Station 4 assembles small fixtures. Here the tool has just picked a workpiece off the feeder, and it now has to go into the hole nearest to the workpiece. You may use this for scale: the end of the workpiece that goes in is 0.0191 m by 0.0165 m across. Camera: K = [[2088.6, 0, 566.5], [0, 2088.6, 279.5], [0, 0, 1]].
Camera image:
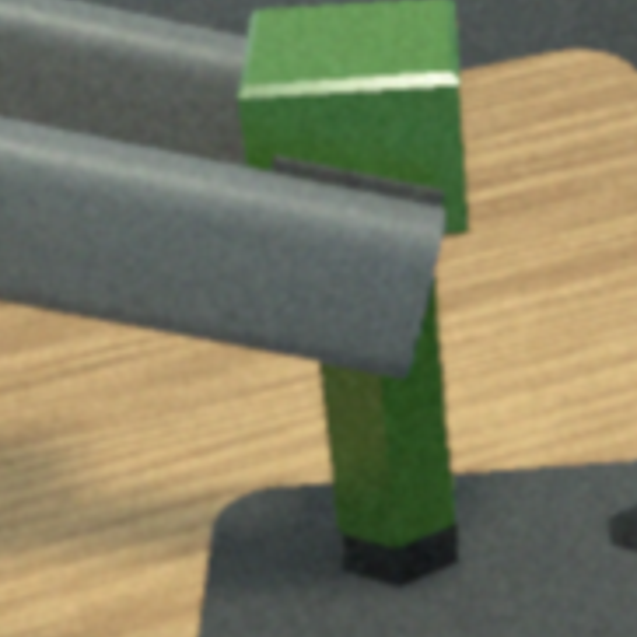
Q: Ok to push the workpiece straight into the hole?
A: Yes. It's lined up and straight, so guide it straight in.
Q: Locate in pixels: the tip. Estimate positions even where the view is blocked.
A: [396, 507]
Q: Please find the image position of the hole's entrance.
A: [400, 546]
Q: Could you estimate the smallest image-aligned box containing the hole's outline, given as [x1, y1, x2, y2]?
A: [341, 509, 459, 586]
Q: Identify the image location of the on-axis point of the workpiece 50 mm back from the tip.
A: [365, 195]
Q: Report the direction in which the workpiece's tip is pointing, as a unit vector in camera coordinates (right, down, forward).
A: [0.04, 0.87, 0.49]
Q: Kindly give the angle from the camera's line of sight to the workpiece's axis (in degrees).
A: 55°
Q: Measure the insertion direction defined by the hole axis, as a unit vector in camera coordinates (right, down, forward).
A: [0.04, 0.87, 0.49]
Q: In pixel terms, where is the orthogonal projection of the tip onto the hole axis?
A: [396, 507]
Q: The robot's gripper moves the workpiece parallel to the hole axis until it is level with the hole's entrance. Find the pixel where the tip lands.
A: [400, 547]
